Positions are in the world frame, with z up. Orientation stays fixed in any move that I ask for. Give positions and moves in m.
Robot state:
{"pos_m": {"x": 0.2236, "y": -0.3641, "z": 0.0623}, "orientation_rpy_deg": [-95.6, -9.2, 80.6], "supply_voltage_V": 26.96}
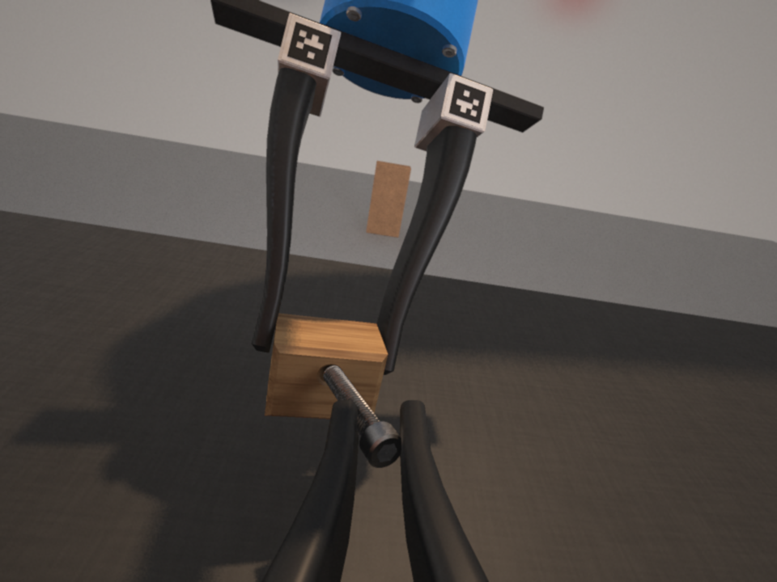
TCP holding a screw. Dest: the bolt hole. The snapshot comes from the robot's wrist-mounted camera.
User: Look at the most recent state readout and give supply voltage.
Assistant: 26.96 V
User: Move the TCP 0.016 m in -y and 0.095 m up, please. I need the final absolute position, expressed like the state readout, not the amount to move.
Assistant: {"x": 0.2236, "y": -0.3801, "z": 0.1573}
